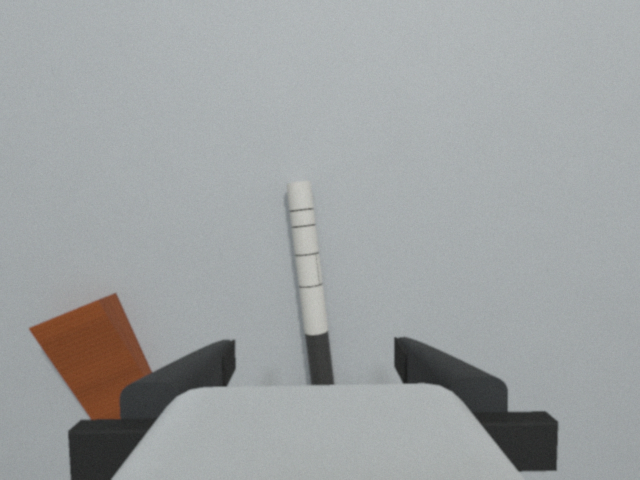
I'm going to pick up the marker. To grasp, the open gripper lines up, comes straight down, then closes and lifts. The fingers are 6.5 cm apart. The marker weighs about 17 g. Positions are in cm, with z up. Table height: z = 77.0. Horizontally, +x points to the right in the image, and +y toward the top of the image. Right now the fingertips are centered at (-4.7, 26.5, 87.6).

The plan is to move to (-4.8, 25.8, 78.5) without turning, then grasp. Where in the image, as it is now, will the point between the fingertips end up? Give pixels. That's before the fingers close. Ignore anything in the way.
(312, 311)

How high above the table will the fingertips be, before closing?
1.5 cm

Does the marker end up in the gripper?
No

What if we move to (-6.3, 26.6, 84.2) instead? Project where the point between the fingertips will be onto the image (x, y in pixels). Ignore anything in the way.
(283, 325)

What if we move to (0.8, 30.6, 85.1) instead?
(431, 247)
